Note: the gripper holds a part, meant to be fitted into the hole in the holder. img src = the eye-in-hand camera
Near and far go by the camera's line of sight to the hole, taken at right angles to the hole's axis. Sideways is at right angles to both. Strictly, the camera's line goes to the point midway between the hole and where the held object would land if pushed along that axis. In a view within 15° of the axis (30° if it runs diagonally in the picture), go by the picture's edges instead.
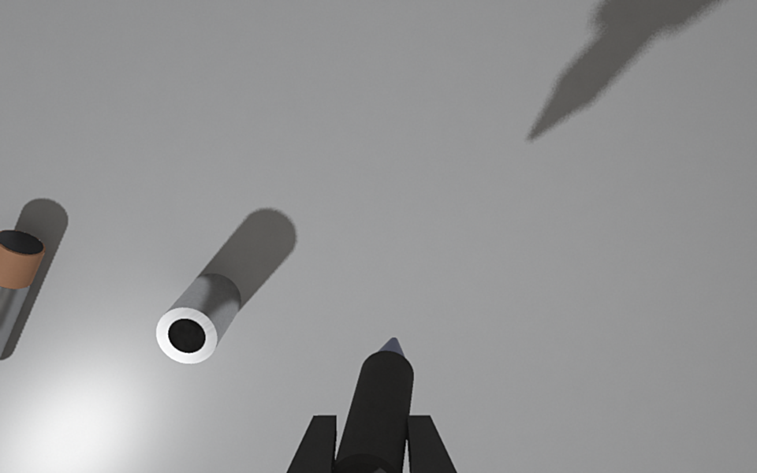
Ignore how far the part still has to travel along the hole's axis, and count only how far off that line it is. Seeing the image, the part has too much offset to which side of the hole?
The right

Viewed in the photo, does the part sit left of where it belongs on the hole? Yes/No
No

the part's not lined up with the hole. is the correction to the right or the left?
to the left

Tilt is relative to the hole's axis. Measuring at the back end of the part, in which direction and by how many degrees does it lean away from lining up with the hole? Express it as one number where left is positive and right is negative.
+3°

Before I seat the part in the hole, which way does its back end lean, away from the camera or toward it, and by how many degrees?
Away from the camera, by 2 degrees.

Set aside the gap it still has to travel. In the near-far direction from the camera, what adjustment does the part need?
Move it farther from the camera.

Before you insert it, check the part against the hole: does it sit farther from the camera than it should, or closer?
Closer
